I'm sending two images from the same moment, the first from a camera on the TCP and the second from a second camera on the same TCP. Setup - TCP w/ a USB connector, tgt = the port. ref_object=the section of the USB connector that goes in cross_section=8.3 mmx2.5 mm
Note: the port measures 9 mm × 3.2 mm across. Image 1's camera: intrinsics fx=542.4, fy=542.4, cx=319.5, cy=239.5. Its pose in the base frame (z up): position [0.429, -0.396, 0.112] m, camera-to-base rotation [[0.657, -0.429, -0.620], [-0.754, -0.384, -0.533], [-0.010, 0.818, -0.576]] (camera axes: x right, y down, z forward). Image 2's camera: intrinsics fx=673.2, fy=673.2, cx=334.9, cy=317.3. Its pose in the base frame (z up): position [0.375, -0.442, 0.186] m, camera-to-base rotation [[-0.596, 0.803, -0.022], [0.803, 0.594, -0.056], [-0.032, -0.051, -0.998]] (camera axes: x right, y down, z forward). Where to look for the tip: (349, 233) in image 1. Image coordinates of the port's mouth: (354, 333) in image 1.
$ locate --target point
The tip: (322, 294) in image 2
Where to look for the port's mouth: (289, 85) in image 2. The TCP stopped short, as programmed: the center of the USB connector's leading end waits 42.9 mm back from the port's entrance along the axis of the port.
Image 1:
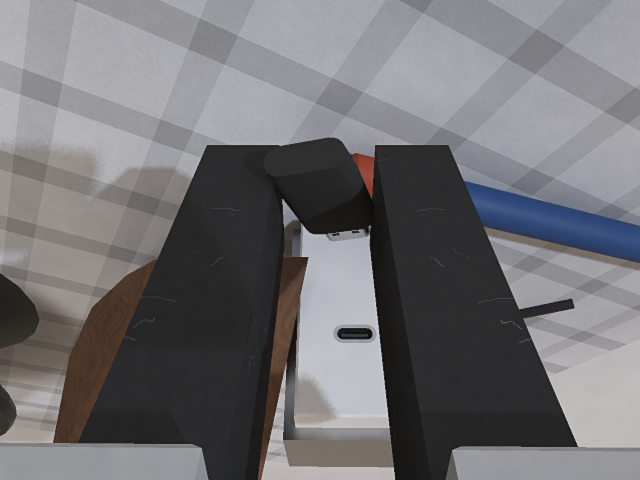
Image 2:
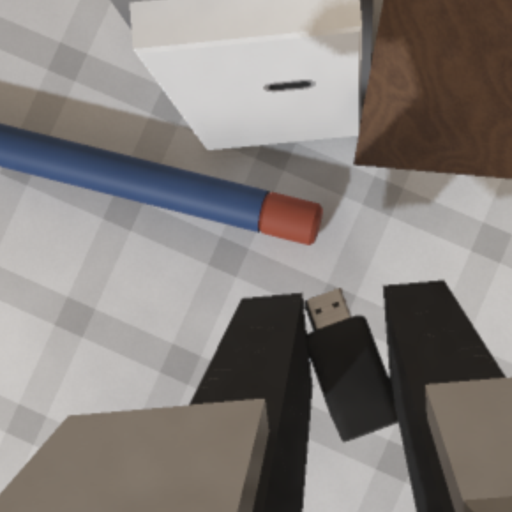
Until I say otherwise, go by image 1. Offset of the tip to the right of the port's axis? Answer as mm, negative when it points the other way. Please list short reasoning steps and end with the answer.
Tip at (349, 233), port at (354, 333)
Gap along the axis ≈ 42.9 mm
Pushed straight in, it lands at (343, 333)
Its miss has a component of 11.5 px to the left
Scale that way ≈ 3.99 px/mm
Offset = 11.5 / 3.99 = 2.9 mm
=> -2.9

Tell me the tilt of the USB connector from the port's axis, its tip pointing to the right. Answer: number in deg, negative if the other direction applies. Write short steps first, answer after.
Tip at (349, 233)
20 mm back along its center line: (320, 185)
If it were straight, that would be at (353, 159)
The difference has a component of 30.6 px to the left
At about 6.43 px/mm, that's 30.6 / 6.43 = 4.8 mm
Its back end leans asin(4.8 / 20) = 14° that way, so its tip points to the right
=> 14

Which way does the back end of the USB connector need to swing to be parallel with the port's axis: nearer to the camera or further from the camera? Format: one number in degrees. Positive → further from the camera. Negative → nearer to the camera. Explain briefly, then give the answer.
Tip at (349, 233)
20 mm back along its center line: (320, 185)
If it were straight, that would be at (353, 159)
The difference has a component of 23.1 px nearer to the camera
At about 4.81 px/mm, that's 23.1 / 4.81 = 4.8 mm
Its back end leans asin(4.8 / 20) = 14° that way, so its tip points further from the camera
=> 14

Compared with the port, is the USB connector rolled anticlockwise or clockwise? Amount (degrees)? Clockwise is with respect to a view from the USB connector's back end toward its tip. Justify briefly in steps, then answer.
Across its tip, its midline runs from (328, 236) to (370, 231)
Matched to the port, that would run from (328, 236) to (370, 231)
So it's rolled about 0°
=> 0 degrees
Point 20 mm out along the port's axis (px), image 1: (358, 294)
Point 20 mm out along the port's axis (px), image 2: (298, 183)
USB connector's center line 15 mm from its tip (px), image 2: (347, 364)
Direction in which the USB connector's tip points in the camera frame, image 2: [-0.33, -0.90, 0.27]
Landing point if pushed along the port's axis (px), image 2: (303, 84)
